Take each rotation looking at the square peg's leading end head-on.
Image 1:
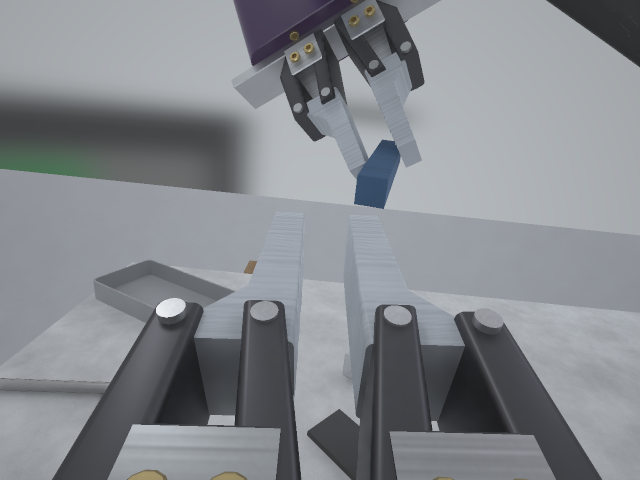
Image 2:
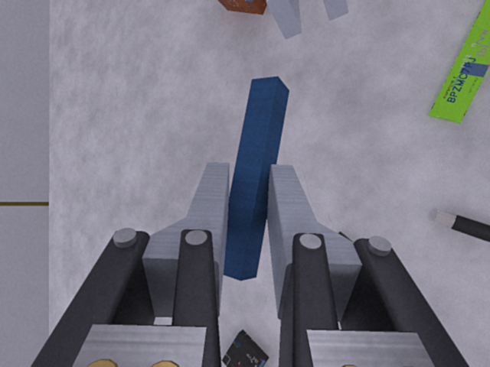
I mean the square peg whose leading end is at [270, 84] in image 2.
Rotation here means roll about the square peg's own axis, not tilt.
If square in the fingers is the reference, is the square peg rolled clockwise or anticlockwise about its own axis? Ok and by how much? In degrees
32° clockwise
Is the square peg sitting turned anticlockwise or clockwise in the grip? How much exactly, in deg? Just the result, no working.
32° clockwise
